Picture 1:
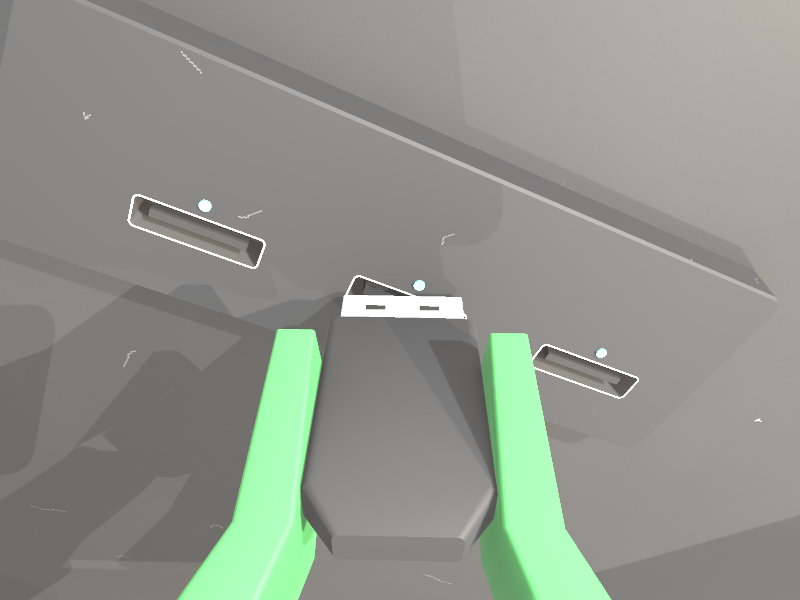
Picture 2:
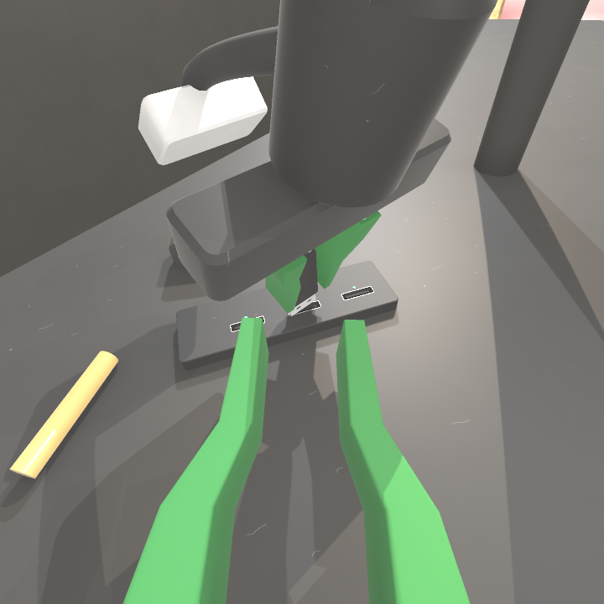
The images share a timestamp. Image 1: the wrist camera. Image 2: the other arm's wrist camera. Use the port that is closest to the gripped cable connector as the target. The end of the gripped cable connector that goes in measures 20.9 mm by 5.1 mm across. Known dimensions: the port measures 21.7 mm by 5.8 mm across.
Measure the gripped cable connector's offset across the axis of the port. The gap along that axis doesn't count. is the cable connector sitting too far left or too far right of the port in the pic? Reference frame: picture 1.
too far left
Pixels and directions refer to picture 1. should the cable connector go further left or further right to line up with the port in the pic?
further right
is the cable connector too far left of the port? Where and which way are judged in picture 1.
yes
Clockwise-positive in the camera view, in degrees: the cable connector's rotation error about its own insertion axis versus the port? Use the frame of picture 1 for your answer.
-23.1°
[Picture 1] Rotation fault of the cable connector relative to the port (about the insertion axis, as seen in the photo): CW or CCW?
CCW
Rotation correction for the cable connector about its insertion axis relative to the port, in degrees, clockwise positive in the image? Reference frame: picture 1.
+23.1
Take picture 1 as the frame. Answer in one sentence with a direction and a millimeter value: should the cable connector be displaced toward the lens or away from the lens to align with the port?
It should be displaced 1.5 mm away from the lens.
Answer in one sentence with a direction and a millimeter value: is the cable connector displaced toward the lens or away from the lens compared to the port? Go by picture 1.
It is displaced 1.5 mm toward the lens.
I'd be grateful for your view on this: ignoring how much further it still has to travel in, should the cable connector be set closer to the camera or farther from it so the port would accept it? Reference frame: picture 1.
farther
